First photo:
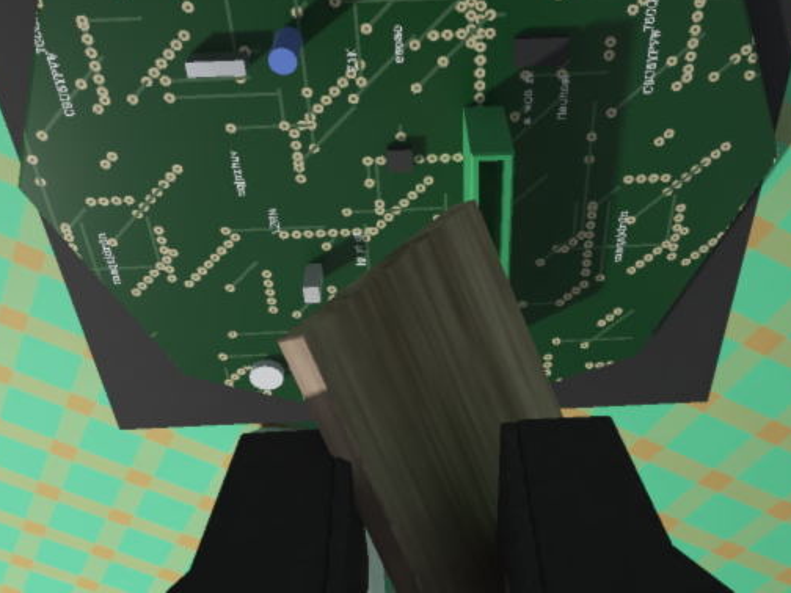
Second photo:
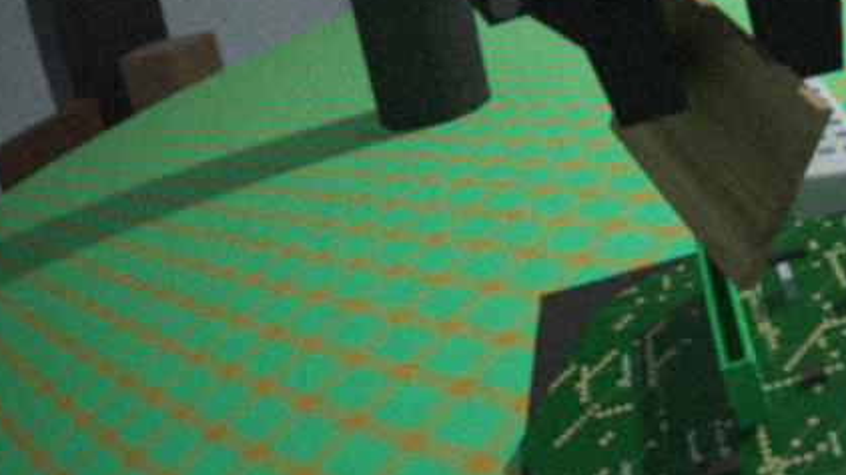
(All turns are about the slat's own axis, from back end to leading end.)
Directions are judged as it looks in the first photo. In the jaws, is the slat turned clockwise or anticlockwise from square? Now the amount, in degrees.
anticlockwise, 23°

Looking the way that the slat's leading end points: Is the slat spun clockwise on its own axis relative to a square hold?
no

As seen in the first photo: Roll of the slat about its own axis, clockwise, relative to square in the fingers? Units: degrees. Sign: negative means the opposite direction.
-23

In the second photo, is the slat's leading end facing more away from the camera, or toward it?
away
